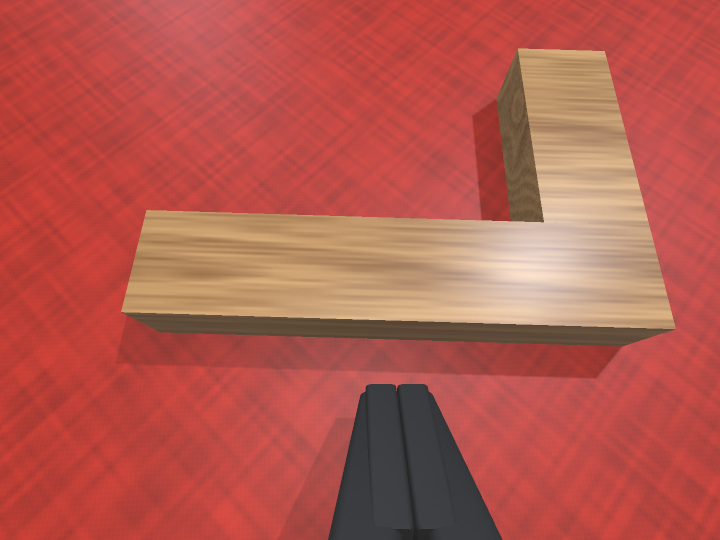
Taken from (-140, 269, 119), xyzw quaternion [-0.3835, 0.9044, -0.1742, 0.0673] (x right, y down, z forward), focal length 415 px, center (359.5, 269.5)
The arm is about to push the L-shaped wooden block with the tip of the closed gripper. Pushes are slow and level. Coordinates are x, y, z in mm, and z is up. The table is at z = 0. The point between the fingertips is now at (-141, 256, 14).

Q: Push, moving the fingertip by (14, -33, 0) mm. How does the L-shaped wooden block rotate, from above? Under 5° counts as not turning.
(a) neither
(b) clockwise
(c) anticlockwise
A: a
